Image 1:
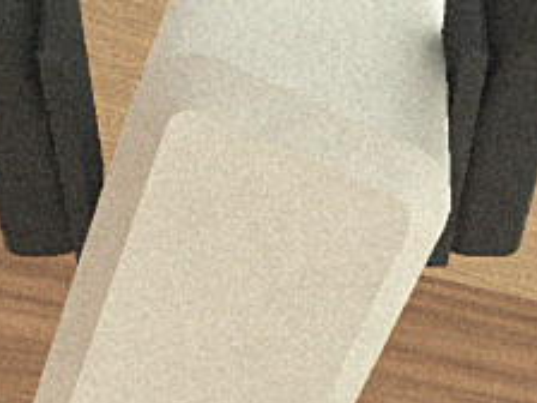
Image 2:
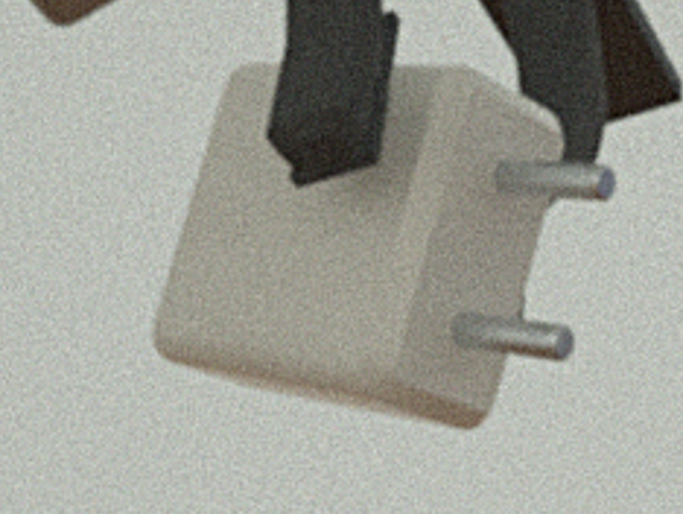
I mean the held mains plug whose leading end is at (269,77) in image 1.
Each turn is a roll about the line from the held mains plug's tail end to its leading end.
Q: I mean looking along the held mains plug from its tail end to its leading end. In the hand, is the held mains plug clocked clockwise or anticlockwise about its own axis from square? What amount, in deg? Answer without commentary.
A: clockwise, 22 deg
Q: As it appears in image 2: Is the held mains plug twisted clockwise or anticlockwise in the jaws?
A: anticlockwise
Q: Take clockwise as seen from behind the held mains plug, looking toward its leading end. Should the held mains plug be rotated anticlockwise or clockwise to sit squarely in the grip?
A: anticlockwise
